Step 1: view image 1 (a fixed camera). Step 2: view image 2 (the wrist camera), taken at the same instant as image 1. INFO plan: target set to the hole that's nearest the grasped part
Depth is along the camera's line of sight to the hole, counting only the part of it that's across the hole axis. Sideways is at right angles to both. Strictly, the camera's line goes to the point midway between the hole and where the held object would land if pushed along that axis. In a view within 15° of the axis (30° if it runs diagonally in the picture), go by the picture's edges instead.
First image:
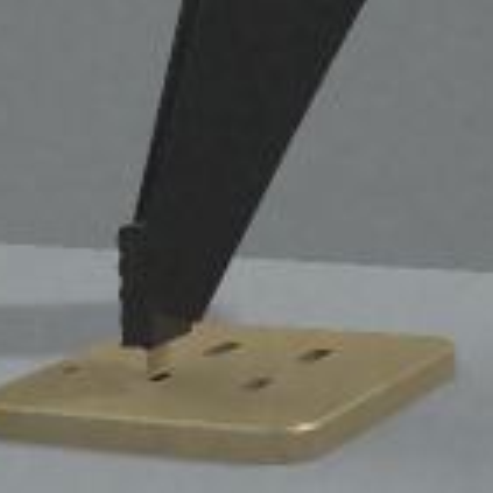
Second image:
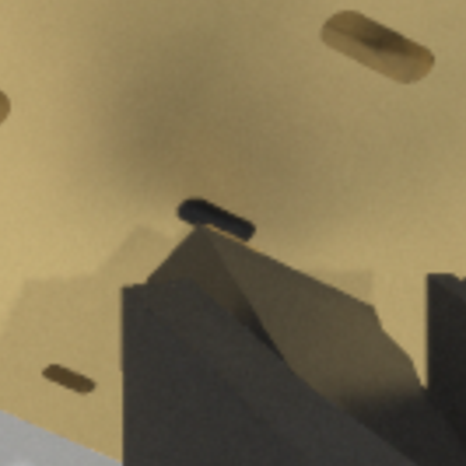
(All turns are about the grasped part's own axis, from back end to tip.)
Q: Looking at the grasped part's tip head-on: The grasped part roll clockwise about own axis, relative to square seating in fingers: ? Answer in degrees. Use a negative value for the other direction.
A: -30
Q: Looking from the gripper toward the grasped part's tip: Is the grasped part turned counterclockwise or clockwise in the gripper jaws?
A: Clockwise
